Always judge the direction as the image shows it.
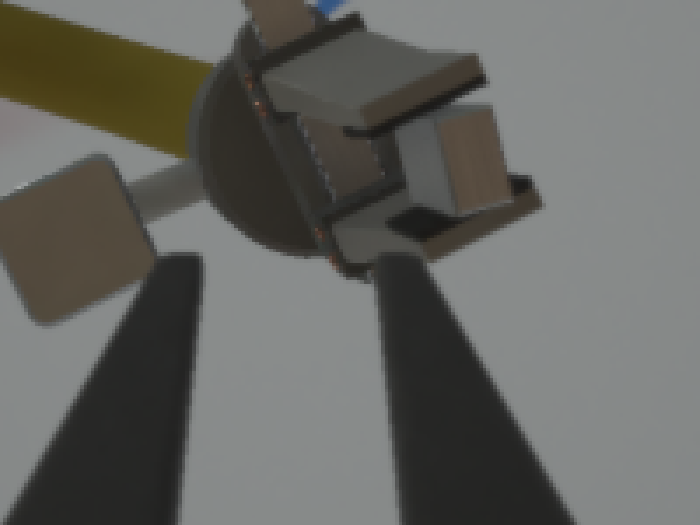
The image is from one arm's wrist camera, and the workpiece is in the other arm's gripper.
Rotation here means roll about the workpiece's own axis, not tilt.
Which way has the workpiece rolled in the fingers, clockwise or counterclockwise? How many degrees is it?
clockwise, 10°
